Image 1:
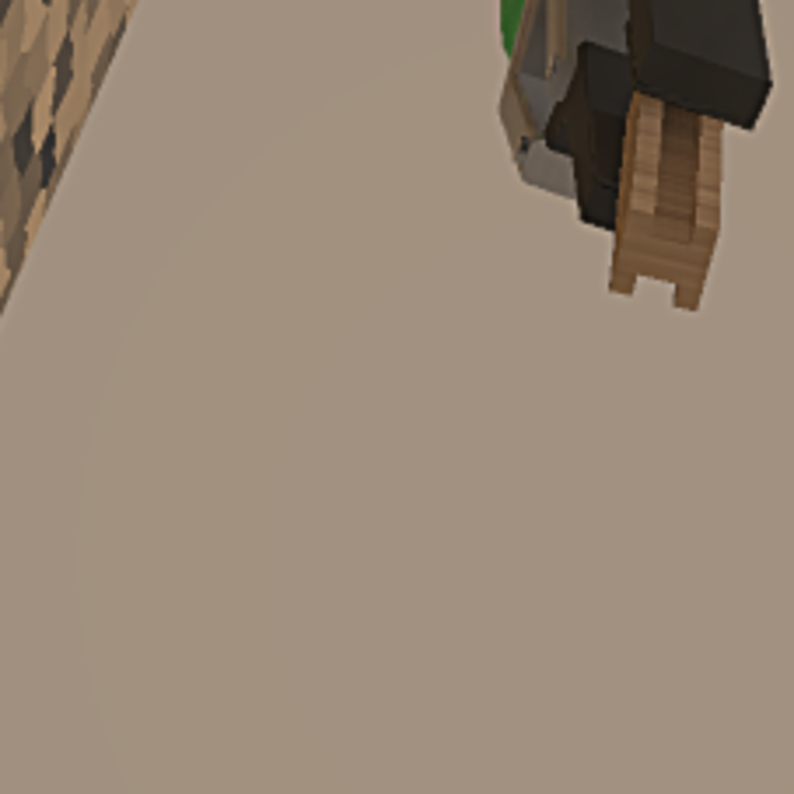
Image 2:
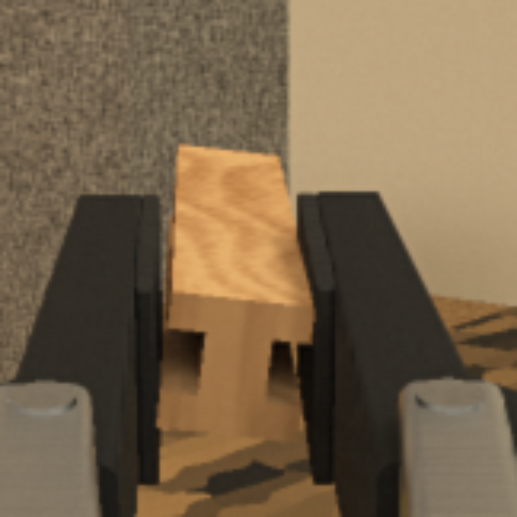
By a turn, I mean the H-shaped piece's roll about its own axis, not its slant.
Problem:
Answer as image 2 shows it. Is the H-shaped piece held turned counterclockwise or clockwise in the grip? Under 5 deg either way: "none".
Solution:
clockwise

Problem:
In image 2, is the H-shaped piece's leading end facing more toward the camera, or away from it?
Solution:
away

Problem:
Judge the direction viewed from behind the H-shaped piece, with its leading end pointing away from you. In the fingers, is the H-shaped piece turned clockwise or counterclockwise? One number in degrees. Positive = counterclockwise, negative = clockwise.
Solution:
-7
